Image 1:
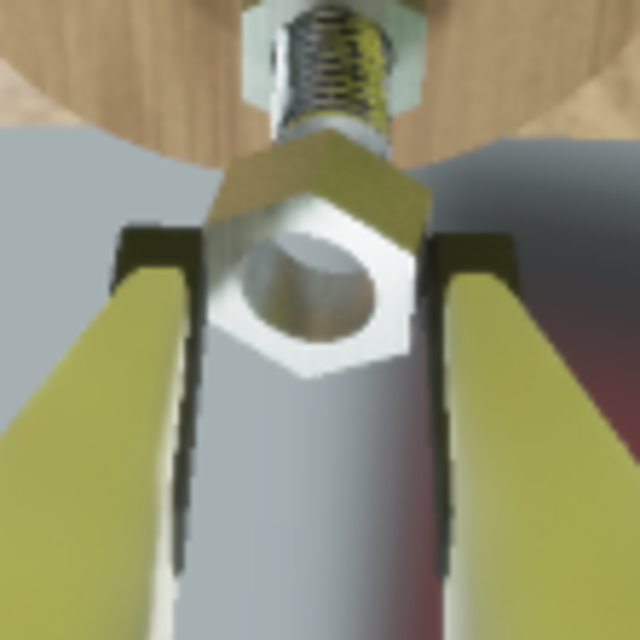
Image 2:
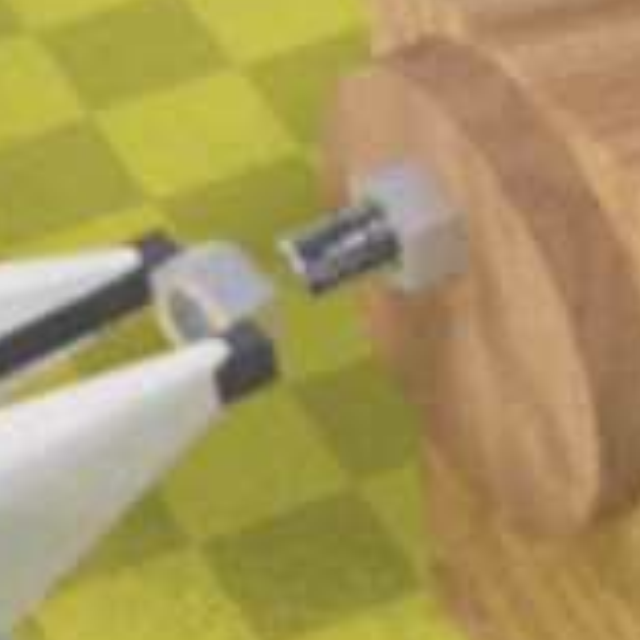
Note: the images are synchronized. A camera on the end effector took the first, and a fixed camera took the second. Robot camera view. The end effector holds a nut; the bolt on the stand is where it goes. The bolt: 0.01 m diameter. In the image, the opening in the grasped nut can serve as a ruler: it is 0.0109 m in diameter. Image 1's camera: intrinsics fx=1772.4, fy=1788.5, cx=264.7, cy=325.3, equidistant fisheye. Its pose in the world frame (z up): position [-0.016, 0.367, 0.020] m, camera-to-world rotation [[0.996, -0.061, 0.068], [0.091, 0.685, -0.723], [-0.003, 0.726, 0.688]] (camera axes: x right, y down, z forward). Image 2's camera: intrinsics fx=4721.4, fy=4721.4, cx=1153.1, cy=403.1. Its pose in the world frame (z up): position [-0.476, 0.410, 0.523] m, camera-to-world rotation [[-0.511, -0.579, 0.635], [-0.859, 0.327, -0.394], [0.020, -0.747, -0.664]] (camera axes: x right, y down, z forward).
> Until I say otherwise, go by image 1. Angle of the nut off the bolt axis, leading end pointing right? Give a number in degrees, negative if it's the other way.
12

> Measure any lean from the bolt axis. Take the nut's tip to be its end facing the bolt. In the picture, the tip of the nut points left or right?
right
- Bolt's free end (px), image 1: [331, 159]
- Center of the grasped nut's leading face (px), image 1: [330, 219]
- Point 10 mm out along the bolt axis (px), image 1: [330, 240]
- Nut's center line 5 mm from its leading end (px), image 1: [316, 259]
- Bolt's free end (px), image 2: [289, 273]
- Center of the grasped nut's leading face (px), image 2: [242, 293]
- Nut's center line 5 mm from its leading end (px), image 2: [213, 311]
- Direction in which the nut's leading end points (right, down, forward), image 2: [0.65, -0.51, 0.57]
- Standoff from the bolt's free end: 7.2 mm
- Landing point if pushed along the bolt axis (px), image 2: [289, 272]
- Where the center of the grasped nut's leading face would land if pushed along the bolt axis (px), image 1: [331, 162]
